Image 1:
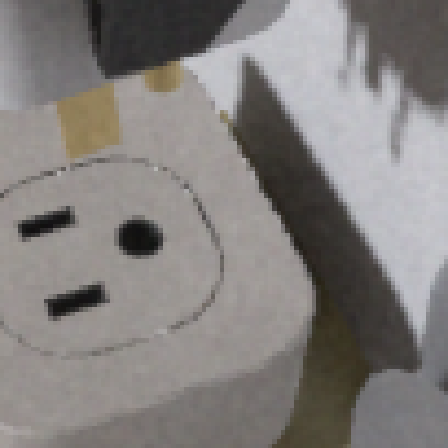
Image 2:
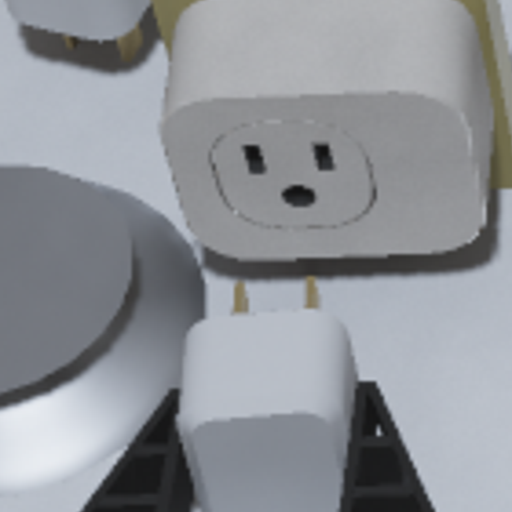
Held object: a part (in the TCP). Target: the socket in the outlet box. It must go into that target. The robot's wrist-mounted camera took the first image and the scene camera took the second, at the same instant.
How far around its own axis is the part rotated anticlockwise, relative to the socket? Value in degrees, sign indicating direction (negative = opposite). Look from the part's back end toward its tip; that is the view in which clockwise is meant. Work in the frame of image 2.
0

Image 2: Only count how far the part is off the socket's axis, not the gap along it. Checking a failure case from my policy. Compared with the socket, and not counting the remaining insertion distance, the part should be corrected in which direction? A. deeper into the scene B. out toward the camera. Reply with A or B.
B

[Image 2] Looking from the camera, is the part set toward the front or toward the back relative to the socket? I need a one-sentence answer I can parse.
It is set toward the back.

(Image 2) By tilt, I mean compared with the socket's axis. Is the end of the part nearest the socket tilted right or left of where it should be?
left

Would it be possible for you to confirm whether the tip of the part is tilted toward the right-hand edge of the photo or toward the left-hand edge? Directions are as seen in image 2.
It is tilted toward the left-hand edge.

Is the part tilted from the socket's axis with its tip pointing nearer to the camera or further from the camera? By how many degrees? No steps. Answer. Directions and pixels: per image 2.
6° further

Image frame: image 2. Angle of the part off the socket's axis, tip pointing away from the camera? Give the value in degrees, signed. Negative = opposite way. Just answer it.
+6
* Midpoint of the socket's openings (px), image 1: (98, 250)
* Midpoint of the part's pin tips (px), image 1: (117, 97)
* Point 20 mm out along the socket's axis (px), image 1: (97, 154)
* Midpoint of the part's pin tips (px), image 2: (282, 308)
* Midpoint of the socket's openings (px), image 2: (293, 176)
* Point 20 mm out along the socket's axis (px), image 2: (283, 260)
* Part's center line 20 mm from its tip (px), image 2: (277, 391)
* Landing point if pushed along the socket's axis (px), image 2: (297, 185)
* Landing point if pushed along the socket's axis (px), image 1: (115, 242)

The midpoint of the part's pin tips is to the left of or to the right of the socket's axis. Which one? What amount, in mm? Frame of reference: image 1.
2 mm right

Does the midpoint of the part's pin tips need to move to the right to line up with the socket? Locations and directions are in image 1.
No

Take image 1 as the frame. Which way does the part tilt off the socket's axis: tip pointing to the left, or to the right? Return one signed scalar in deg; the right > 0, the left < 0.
+6
